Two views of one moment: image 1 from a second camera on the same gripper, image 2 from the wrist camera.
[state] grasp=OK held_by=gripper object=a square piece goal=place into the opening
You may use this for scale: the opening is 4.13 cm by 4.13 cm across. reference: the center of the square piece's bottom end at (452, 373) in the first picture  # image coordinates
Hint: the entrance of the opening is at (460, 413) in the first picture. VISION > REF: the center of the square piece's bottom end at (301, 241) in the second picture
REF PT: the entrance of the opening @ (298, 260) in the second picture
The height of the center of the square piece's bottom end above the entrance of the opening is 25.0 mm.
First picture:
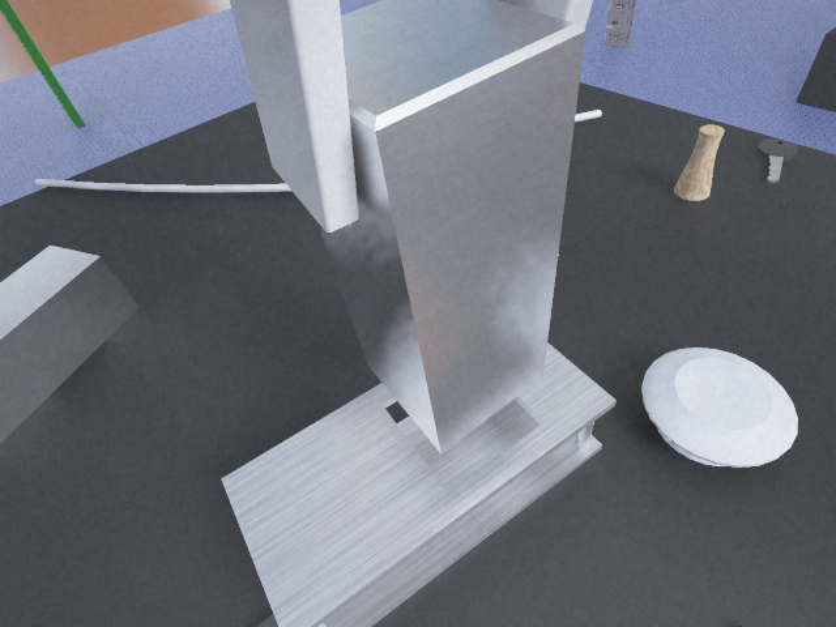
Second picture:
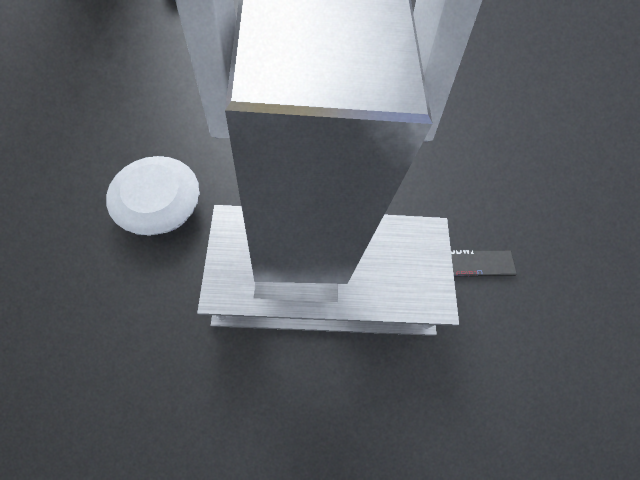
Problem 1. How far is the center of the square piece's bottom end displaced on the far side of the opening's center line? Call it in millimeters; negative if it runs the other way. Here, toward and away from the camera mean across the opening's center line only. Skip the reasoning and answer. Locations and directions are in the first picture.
-1
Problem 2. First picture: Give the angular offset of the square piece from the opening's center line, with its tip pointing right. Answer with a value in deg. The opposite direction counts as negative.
1
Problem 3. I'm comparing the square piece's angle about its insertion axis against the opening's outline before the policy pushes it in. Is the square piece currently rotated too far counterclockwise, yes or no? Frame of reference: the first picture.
Yes.
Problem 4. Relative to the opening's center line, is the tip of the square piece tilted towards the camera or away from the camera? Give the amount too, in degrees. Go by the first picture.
away, 3°
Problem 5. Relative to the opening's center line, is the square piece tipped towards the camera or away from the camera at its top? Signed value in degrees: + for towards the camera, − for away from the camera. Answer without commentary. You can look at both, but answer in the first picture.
3
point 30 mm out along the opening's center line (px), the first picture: (454, 361)
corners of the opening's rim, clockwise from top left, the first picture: (381, 404), (470, 349), (544, 422), (446, 491)
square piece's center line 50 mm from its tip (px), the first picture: (438, 259)
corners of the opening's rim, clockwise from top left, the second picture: (261, 221), (338, 226), (338, 302), (253, 298)
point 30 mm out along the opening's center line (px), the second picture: (299, 237)
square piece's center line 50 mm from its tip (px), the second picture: (310, 178)
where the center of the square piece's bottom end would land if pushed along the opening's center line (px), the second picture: (300, 260)
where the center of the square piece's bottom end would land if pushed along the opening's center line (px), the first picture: (457, 415)
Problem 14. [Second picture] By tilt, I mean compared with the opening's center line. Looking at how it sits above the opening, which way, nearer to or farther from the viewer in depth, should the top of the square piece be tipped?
Toward the viewer
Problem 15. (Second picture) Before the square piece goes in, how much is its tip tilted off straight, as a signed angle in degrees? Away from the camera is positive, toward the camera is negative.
-2°
